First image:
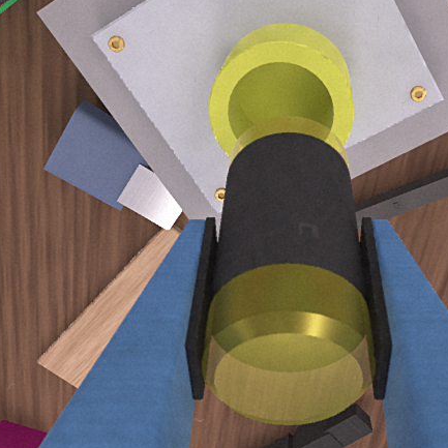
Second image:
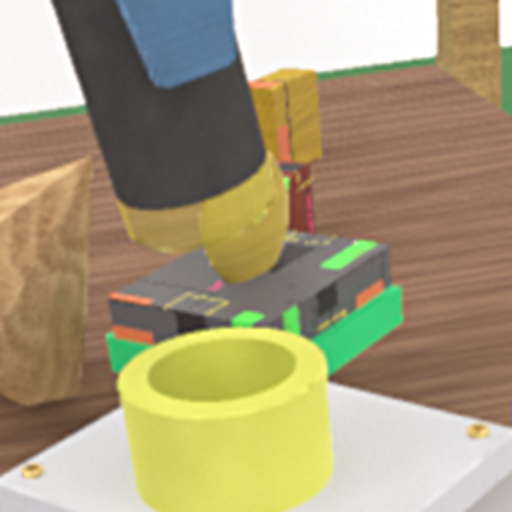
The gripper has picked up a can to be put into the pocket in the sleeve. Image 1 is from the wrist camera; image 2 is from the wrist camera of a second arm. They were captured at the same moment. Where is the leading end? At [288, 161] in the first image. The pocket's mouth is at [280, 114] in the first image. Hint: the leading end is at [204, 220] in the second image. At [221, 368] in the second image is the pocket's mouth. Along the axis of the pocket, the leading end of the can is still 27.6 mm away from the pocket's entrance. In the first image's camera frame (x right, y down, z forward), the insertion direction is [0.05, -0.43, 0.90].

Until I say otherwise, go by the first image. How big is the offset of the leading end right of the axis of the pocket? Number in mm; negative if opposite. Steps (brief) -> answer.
Leading end at [288, 161], pocket at [280, 114]
Gap along the axis ≈ 27.6 mm
Pushed straight in, it lands at [294, 116]
Its miss has a component of 13.8 px right
Scale that way ≈ 3.96 px/mm
Offset = 13.8 / 3.96 = 3.5 mm
So: 3.5
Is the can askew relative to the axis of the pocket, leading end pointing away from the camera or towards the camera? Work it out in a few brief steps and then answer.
If it were straight, the can would be seen about 25° from end-on
It's seen about 35° from end-on
Its rear end leans 35 - 25 = 10° away from the camera, so its leading end points towards the camera
So: Towards
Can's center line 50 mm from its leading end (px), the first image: [288, 355]
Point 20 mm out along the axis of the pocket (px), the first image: [275, 144]
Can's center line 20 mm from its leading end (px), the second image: [169, 100]
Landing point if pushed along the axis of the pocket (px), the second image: [224, 376]
